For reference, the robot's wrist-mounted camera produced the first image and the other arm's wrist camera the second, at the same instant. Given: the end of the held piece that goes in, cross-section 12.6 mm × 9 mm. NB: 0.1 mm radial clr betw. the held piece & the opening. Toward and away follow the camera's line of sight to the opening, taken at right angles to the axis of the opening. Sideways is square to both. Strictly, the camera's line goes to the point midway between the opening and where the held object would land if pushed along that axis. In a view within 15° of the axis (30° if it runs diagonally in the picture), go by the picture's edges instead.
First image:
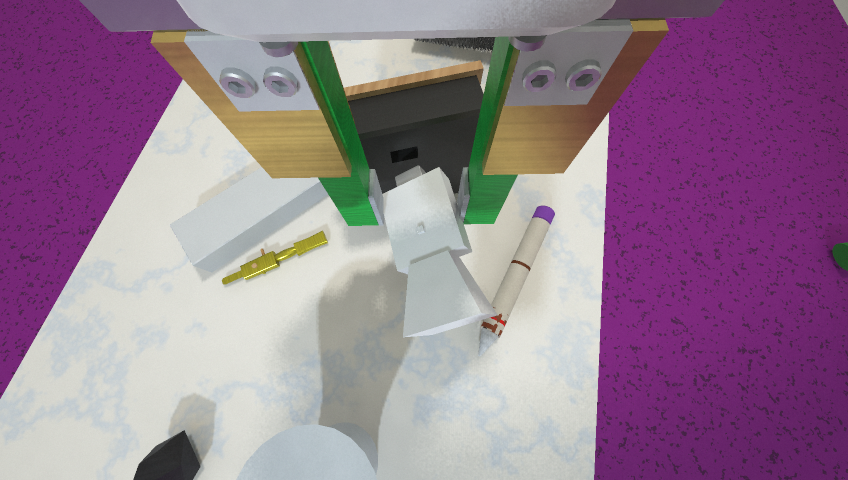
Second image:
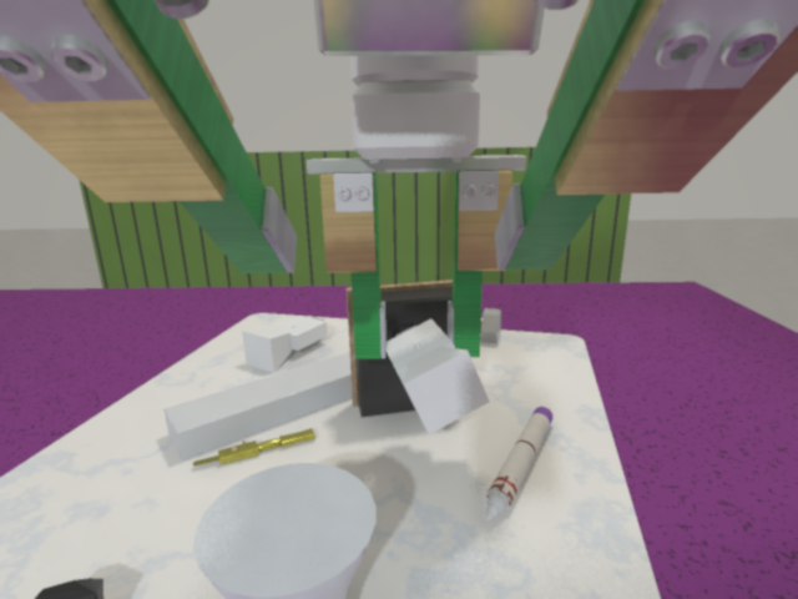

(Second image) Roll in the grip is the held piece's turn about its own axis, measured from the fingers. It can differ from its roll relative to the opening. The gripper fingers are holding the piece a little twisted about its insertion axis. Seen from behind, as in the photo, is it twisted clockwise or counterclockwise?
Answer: Counterclockwise
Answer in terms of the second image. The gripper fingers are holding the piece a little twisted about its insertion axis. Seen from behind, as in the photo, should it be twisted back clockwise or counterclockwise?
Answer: Clockwise
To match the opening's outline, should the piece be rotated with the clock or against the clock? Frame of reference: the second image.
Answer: with
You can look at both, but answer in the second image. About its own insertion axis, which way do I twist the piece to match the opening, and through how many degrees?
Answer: Clockwise, through 22.9 degrees.
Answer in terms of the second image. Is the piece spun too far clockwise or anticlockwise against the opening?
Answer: anticlockwise
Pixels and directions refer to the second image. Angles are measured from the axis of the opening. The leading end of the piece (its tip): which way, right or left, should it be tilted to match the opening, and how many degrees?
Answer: Right, 1.6°
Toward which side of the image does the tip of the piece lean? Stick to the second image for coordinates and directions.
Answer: Left
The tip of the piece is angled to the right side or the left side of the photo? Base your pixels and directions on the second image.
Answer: It is angled to the left side.
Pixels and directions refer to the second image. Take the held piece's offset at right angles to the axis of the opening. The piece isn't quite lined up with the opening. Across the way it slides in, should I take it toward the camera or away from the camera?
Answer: away
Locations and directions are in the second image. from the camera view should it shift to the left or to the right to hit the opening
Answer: to the left
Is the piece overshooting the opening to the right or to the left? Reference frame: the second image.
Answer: right
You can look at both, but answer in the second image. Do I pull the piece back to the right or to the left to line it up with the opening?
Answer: left
